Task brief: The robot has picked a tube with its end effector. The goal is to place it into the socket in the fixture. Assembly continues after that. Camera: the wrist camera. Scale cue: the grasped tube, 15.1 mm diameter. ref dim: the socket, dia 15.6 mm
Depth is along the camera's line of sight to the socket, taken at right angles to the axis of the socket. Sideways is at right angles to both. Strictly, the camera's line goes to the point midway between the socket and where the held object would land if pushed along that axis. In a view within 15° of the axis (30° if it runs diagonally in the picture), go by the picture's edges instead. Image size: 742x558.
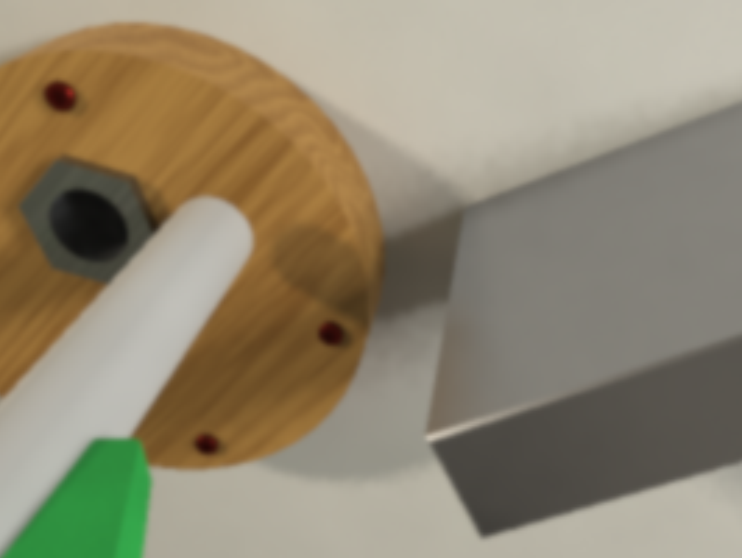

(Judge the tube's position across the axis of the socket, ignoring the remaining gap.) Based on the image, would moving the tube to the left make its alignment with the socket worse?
No

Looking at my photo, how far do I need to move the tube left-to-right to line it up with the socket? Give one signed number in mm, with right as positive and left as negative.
-17.5 mm

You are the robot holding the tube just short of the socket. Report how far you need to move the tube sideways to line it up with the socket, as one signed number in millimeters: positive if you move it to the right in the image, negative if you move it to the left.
-17.5 mm

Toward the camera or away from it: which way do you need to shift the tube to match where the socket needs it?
Away

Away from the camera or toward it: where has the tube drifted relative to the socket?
Toward it
